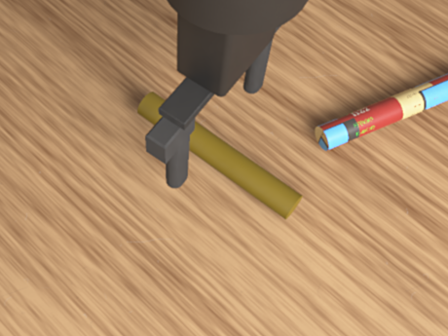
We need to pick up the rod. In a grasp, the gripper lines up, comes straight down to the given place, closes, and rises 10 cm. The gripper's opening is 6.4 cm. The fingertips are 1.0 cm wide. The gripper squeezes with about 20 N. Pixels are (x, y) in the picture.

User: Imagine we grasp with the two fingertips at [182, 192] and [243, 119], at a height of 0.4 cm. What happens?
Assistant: It's held firmly, and lifts cleanly.
